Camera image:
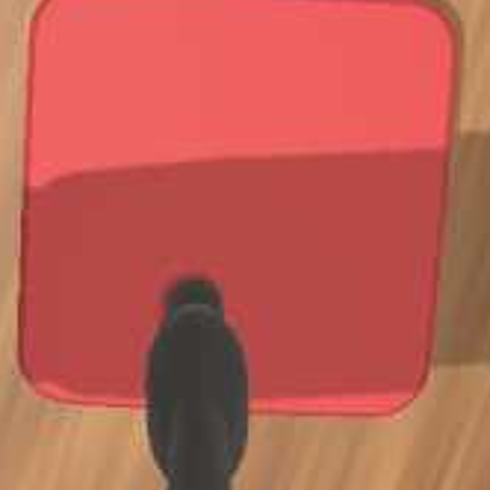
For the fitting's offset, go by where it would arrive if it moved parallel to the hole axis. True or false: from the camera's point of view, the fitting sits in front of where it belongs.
True
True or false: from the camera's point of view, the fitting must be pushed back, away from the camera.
True
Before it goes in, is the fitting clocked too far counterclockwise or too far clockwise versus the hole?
counterclockwise
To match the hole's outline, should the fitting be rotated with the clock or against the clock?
with
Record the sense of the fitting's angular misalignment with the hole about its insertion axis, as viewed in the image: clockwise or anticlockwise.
anticlockwise
